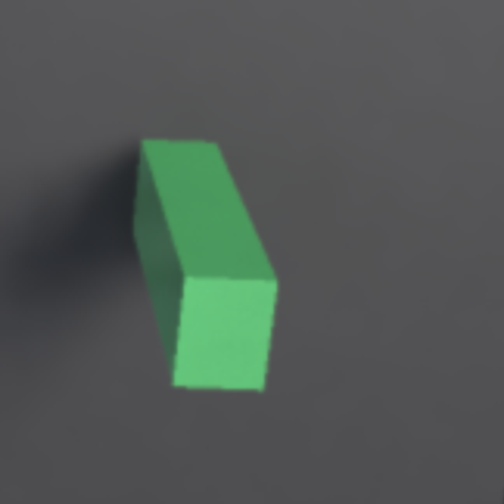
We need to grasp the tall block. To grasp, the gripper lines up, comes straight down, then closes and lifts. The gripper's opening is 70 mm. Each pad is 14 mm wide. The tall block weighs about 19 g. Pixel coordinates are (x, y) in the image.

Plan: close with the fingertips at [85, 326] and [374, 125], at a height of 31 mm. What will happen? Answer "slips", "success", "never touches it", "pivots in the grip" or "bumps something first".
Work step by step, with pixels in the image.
Way in: clear.
The fingers overlap it by 29 mm from their tips.
Width at the pads: 26 mm
Once gripped, the pads press on it head-on.
Weight: about 19 g
Center of mass: [196, 252], 1 mm horizontally from the middle of where it's gripped
The pads can hold that.
Answer: success
